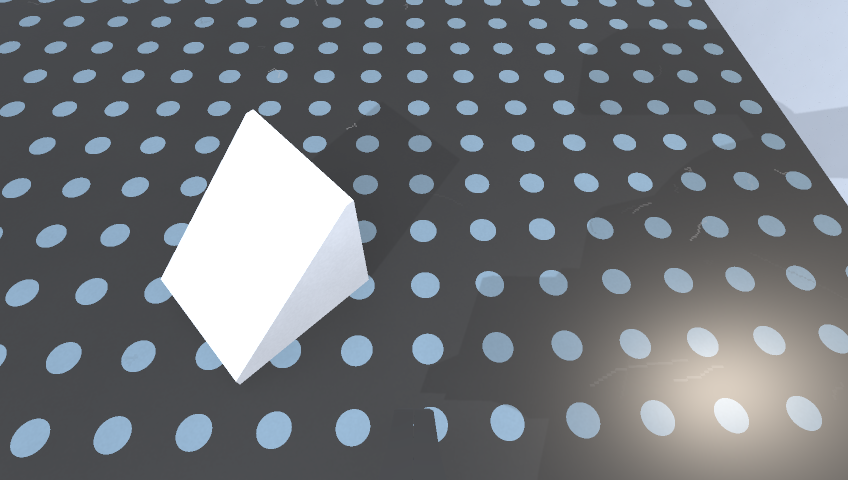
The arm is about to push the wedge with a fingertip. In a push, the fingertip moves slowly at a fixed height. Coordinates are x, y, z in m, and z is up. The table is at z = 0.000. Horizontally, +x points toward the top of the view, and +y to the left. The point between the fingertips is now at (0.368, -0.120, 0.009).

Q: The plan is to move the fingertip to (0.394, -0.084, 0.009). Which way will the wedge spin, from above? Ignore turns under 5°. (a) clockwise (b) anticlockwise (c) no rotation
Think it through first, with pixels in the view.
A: The push goes from (413, 414) to (278, 306).
In the view, it goes mostly left.
The center of mass is at (273, 245). Projected to the push's height, it's at (278, 254).
The push's line passes below the center of mass.
Pushing left, below the center of mass, turns it clockwise.
Answer: a

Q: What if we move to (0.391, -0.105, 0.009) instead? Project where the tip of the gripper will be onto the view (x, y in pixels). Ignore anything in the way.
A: (357, 317)
